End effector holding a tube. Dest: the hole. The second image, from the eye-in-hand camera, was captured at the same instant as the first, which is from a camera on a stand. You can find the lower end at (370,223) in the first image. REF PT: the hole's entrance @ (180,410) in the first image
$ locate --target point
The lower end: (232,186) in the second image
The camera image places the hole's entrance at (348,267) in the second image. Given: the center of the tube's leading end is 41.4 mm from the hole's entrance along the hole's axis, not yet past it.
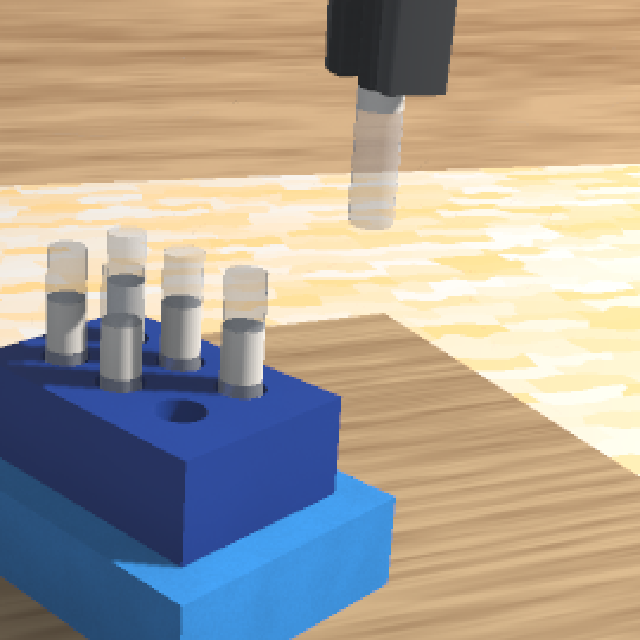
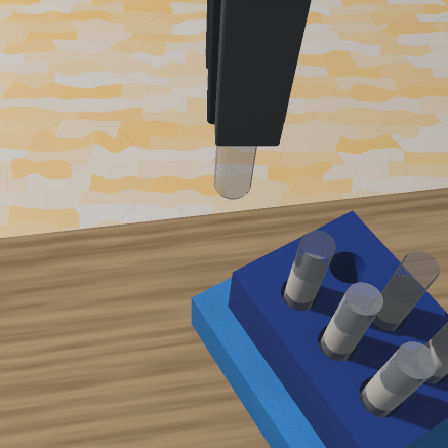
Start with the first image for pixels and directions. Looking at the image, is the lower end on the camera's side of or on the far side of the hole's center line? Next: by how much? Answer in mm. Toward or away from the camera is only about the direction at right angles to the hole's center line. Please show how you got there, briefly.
The first image: lower end at (370,223), hole at (180,410)
The second image: lower end at (232,186), hole at (348,267)
Let g be the gap along the axis, d the offset away from the first image's camera, and s the offset to the right in the first image
s ≈ 38.5 mm
In the first image it looks 42.5 mm out along the axis: 0.9 g + 0.43 d - 0.03 s = 42.5
In the second image it looks 6.9 mm out along the axis: 0.58 g - 0.81 d - 0.14 s = 6.9
Solving: g = 41.5 mm, d = 14.6 mm
=> far side, 14.6 mm

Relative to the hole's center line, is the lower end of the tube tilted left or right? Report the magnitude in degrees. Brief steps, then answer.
Lower end at (370,223)
20 mm back along its center line: (377,134)
If it were straight, that would be at (377,133)
The difference has a component of 0.1 px left
At about 4.86 px/mm, that's 0.1 / 4.86 = 0.0 mm
Its back end leans asin(0.0 / 20) = 0° that way
=> 0°

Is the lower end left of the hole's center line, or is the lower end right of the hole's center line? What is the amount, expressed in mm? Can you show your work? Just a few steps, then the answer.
Lower end at (370,223), hole at (180,410)
Gap along the axis ≈ 41.4 mm
Pushed straight in, it lands at (356,398)
Its miss has a component of 175.0 px right
Scale that way ≈ 4.55 px/mm
Offset = 175.0 / 4.55 = 38.5 mm
=> right, 38.5 mm
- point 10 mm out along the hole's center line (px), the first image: (181,369)
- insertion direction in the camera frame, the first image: [0.00, 0.96, 0.29]
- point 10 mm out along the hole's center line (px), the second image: (356,250)
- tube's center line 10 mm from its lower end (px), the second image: (235,159)
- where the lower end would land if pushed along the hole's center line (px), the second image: (223,268)
